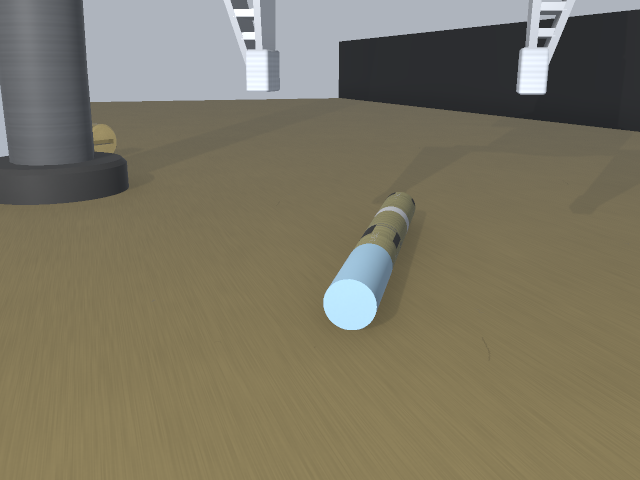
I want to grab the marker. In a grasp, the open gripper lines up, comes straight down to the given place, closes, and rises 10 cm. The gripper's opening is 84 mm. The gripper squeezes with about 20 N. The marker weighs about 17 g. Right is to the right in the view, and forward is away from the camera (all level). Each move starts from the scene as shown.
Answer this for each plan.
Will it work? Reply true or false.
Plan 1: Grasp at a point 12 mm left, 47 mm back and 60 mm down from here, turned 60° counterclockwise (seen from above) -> false
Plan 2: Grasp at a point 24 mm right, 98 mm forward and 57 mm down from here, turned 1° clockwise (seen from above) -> false
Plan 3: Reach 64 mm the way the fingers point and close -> true
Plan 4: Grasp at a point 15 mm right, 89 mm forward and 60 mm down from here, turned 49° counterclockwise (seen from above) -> false
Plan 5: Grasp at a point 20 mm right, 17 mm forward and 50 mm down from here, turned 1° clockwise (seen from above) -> false
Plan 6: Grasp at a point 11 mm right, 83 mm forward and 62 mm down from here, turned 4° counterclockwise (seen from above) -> true
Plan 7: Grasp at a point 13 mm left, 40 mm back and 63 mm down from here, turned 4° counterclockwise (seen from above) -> true
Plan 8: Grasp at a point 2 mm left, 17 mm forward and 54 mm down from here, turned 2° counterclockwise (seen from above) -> false
